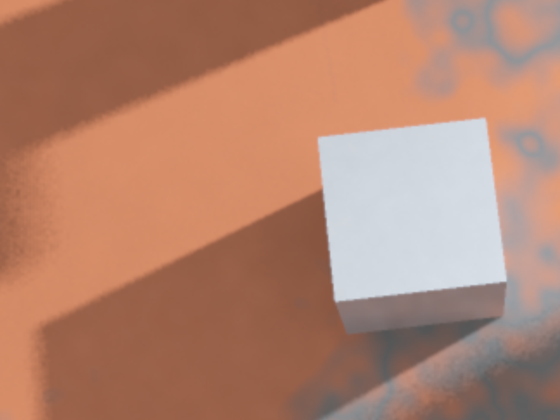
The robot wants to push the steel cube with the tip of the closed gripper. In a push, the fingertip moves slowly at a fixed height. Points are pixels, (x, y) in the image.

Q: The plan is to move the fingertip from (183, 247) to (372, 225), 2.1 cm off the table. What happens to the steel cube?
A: It slides along with almost no turn.
